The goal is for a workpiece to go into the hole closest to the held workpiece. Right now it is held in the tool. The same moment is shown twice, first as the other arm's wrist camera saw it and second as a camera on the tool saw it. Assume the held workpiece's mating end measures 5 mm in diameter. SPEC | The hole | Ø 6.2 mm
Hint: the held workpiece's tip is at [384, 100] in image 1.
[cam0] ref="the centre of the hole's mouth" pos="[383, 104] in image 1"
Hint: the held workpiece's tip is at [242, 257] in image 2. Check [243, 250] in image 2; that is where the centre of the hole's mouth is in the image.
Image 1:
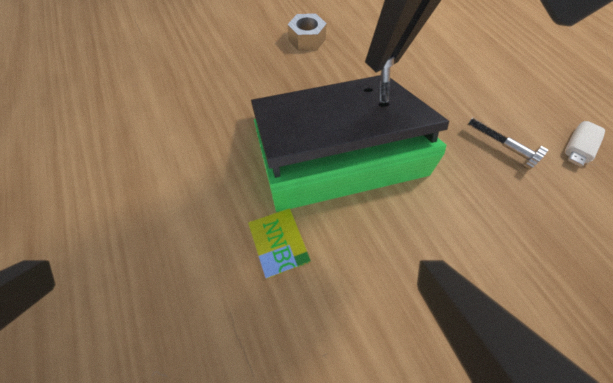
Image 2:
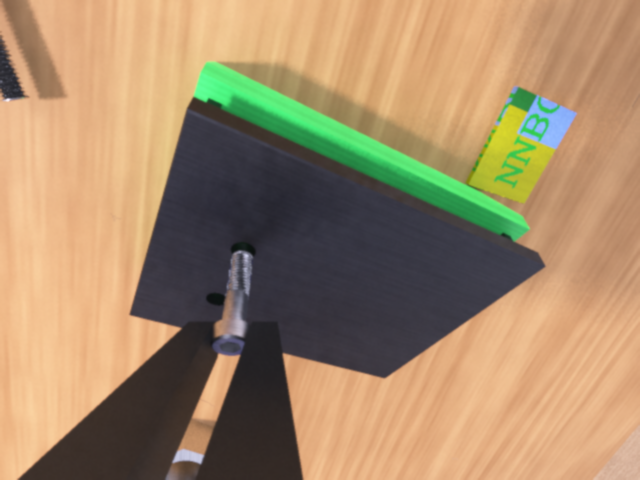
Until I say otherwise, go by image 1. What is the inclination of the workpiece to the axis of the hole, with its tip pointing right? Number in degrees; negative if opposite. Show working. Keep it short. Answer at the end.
Tip at [384, 100]
10 mm back along its center line: [385, 83]
If it were straight, that would be at [385, 82]
The difference has a component of 0.5 px left
At about 1.94 px/mm, that's 0.5 / 1.94 = 0.3 mm
Its tail end leans asin(0.3 / 10) = 2° that way, so its tip points right
Final answer: +2
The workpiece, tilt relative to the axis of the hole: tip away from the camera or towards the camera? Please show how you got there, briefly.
Tip at [384, 100]
10 mm back along its center line: [385, 83]
If it were straight, that would be at [385, 82]
The difference has a component of 0.3 px towards the camera
At about 0.73 px/mm, that's 0.3 / 0.73 = 0.4 mm
Its tail end leans asin(0.4 / 10) = 2° that way, so its tip points away from the camera
Final answer: Away
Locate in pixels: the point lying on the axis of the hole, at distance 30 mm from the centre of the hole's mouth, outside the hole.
[388, 47]
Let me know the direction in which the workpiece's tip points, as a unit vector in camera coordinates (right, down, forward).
[0.13, 0.73, 0.67]
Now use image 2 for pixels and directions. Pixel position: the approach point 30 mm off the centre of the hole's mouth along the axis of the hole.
[219, 367]
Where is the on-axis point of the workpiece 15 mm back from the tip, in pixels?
[235, 309]
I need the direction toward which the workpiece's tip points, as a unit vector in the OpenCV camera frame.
[-0.05, -0.70, 0.71]
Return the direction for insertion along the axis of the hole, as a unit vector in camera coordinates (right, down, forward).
[0.00, -0.70, 0.71]
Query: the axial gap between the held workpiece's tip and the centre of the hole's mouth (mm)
2.3
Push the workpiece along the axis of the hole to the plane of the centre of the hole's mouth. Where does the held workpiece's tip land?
[243, 250]
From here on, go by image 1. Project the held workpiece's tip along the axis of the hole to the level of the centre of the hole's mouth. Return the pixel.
[383, 104]
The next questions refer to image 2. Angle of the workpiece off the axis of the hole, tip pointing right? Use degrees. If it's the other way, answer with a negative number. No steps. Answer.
-3
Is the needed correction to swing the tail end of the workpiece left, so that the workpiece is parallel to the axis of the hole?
Yes
